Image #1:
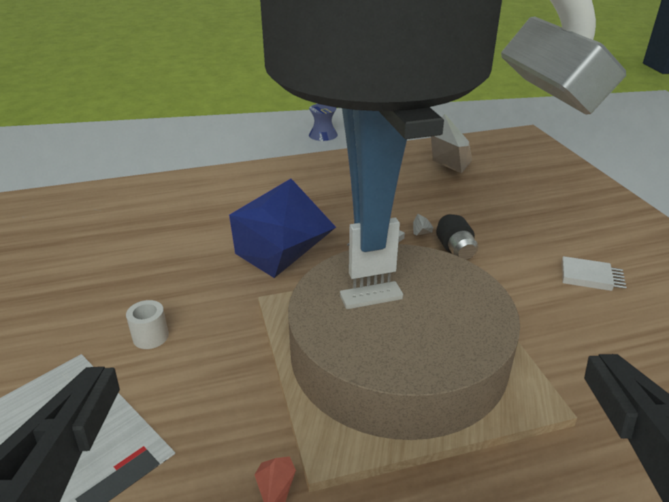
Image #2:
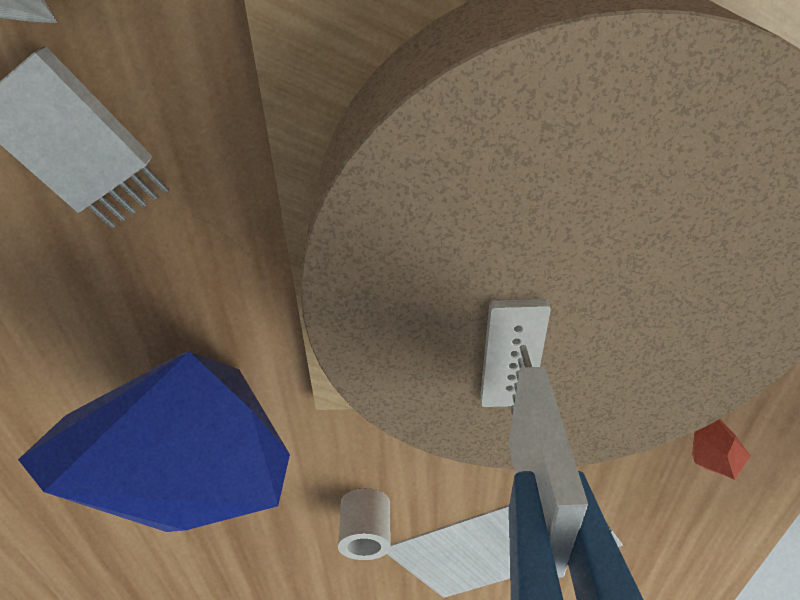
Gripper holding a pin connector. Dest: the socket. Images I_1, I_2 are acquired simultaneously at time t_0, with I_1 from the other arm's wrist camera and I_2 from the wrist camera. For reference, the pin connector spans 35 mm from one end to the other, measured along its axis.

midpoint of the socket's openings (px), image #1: [371, 293]
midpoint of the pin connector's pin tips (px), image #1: [371, 284]
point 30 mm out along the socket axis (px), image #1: [373, 241]
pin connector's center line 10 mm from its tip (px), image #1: [372, 268]
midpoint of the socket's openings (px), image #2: [513, 360]
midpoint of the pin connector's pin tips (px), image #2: [518, 378]
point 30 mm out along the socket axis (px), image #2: [544, 487]
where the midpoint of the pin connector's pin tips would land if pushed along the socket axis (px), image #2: [513, 360]
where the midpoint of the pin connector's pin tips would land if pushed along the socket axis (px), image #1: [371, 293]
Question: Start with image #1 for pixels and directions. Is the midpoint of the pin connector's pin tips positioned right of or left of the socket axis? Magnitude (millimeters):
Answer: 0.0 mm
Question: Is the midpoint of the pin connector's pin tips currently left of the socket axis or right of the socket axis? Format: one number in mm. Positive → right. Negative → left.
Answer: 0.0
